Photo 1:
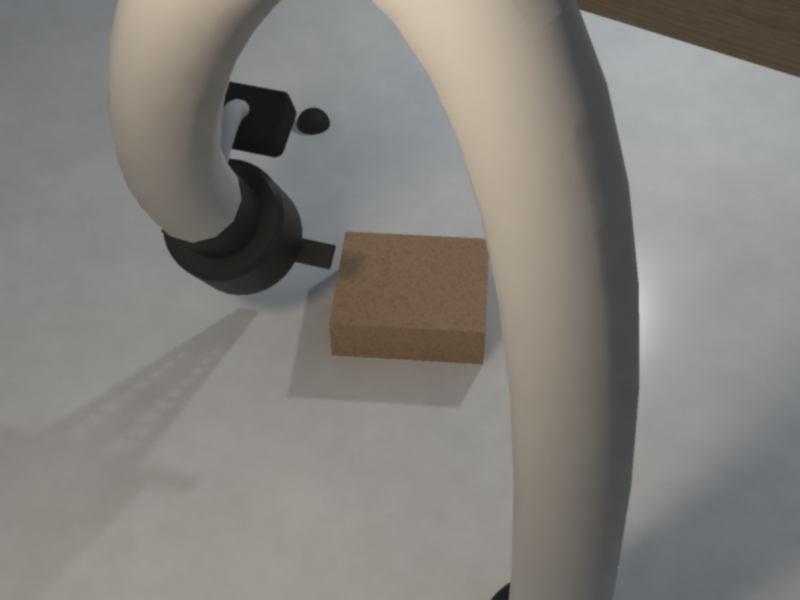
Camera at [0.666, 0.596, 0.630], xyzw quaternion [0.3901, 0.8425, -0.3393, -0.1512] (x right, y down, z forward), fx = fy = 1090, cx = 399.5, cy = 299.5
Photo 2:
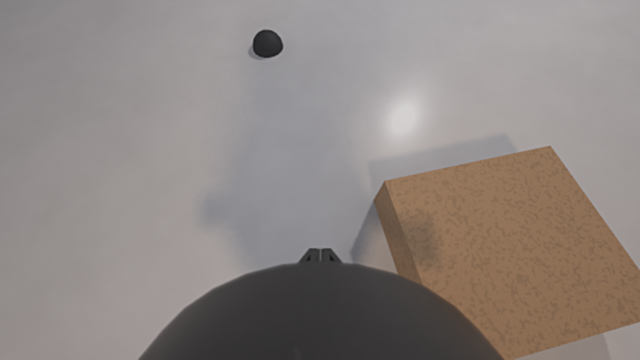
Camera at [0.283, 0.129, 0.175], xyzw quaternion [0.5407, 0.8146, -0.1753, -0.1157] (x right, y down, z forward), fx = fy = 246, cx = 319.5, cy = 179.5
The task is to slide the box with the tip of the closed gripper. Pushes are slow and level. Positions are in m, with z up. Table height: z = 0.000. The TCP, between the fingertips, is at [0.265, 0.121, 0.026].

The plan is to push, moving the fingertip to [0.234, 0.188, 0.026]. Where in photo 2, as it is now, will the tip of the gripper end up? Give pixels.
[445, 250]

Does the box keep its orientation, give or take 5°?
Yes
